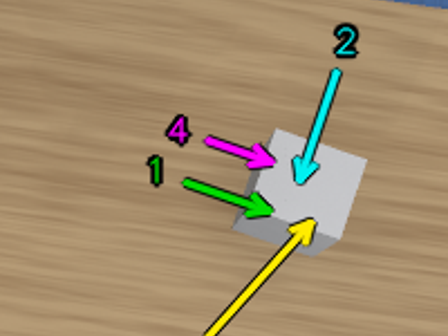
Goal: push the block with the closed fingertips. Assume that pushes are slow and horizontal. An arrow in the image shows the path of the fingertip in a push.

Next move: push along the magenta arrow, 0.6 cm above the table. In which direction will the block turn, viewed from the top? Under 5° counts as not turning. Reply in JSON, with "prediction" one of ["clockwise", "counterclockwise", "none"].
{"prediction": "clockwise"}
